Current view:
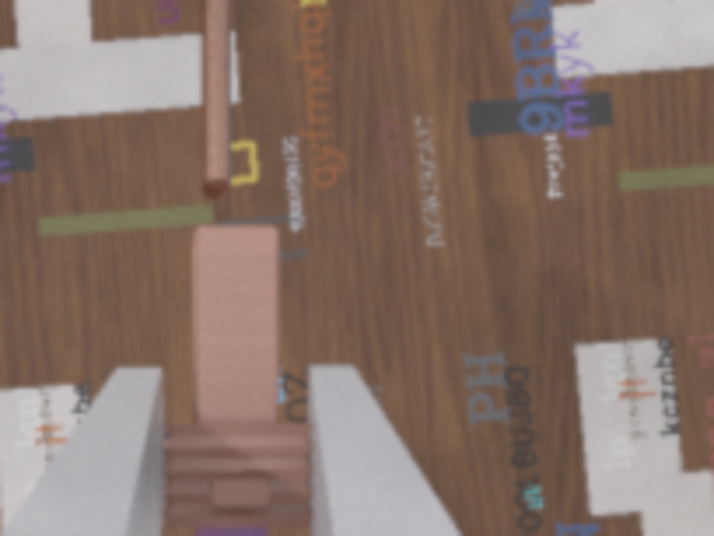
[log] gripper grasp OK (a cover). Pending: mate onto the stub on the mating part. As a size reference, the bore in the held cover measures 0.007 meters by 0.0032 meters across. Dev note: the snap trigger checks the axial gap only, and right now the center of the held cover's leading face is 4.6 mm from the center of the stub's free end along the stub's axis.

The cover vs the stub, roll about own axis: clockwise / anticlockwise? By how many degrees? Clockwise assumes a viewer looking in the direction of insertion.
3° anticlockwise
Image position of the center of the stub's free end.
(215, 193)
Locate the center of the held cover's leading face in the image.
(233, 237)
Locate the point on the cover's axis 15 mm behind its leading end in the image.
(233, 387)
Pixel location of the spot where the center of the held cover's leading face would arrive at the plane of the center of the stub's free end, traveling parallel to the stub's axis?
(232, 192)
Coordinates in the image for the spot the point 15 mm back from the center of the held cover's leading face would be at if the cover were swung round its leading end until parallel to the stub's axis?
(233, 387)
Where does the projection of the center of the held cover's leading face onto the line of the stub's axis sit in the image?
(215, 238)
